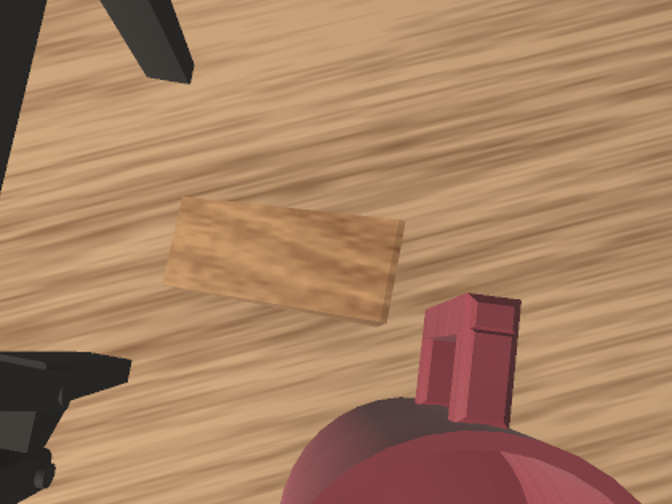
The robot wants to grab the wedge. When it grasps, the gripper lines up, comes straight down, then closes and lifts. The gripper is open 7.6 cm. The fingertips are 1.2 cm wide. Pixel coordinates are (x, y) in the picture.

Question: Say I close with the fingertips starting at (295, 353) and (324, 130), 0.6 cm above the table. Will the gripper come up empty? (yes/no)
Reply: no
